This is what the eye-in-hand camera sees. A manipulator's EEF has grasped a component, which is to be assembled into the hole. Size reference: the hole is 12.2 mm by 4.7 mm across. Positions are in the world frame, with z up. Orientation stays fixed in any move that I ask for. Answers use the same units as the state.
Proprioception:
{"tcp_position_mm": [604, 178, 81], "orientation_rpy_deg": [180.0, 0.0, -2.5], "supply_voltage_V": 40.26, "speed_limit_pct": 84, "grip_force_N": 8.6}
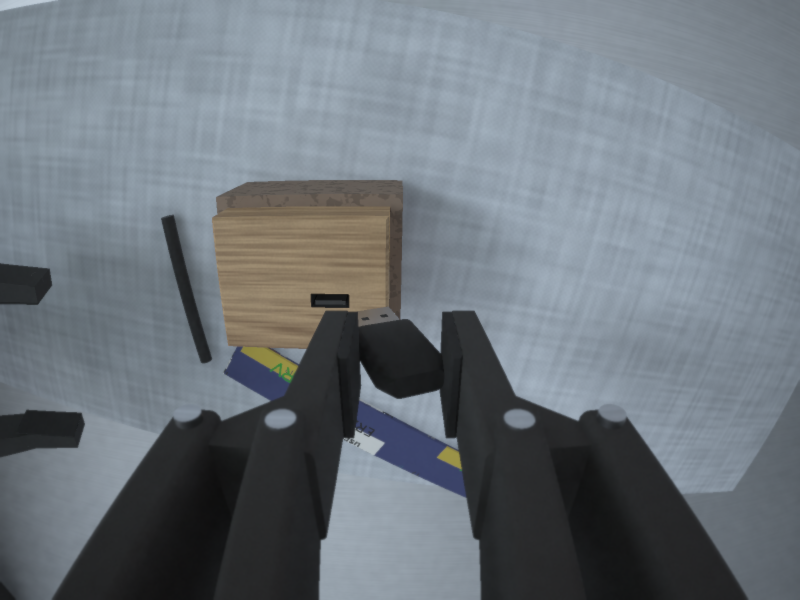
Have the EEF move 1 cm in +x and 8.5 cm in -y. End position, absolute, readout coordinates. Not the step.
[614, 93, 81]
